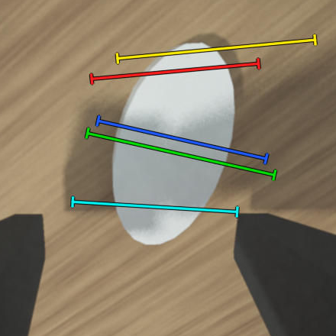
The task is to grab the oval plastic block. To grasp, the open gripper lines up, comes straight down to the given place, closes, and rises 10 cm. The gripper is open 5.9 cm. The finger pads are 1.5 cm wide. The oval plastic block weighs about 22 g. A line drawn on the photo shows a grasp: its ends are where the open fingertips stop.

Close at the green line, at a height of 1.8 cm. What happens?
The fingers miss it, and close on air.
